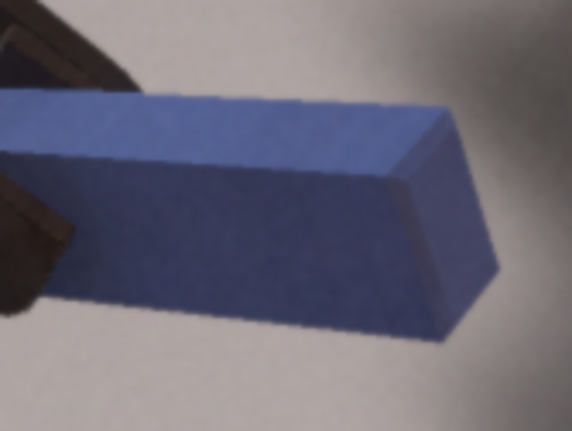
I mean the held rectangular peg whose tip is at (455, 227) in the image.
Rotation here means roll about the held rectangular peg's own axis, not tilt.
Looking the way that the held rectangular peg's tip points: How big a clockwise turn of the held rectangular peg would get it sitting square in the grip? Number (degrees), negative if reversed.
7
